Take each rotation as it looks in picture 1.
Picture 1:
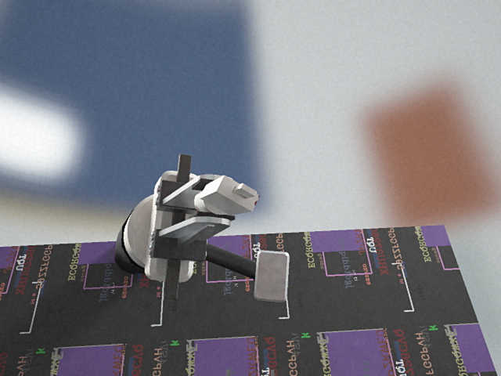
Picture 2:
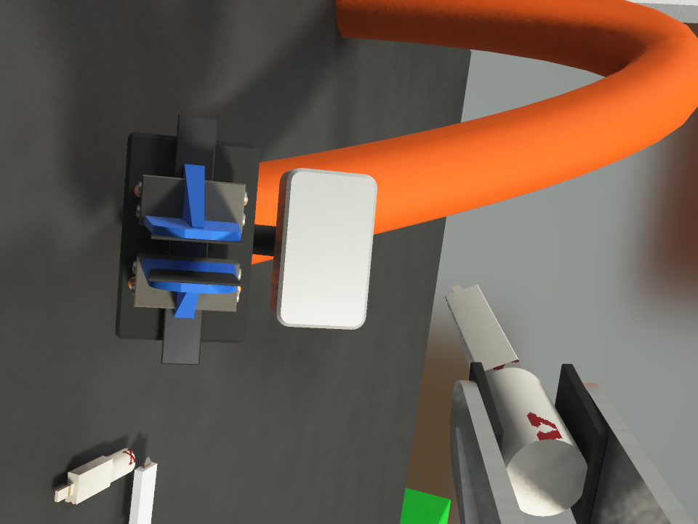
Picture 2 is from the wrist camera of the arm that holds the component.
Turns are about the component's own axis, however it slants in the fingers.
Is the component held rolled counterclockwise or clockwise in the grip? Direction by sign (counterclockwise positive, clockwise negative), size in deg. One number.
-21.2

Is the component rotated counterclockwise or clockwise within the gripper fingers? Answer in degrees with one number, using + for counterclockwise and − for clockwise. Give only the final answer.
-21.2

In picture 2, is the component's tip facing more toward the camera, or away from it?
away
